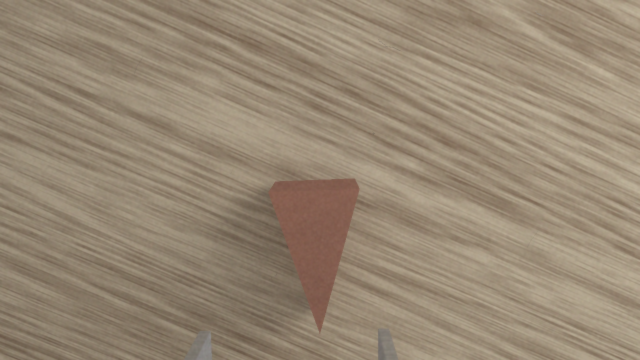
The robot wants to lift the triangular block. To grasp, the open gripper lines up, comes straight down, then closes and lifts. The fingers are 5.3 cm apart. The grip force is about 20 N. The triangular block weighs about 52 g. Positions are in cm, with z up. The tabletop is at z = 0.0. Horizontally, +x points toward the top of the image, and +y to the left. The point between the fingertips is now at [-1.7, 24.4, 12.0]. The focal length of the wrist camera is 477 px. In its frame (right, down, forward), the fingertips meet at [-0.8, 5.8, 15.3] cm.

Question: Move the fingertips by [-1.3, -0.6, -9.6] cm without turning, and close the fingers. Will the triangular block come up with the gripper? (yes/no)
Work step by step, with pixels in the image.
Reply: Open fingertips: [267, 288] and [368, 287]
Their height above the table: 2.4 cm
Way in: clear.
The fingers overlap it by 1.1 cm from their tips.
Width at the pads: 1.8 cm
Once gripped, the pads press on it about 15° from head-on.
Weight: about 52 g
Center of mass: [316, 230], 2.8 cm horizontally from the middle of where it's gripped
The pads can hold that.
Answer: yes

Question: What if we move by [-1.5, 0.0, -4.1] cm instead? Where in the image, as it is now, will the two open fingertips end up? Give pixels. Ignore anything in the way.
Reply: [236, 341] and [365, 339]

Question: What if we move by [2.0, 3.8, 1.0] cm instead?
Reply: [73, 313] and [253, 311]

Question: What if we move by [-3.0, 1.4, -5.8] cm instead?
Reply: [212, 354] and [329, 353]

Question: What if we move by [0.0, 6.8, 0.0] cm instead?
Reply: [3, 359] and [167, 357]

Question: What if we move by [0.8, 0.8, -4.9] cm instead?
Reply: [219, 280] and [345, 279]

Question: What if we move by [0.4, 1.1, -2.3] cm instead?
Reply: [196, 316] and [340, 315]
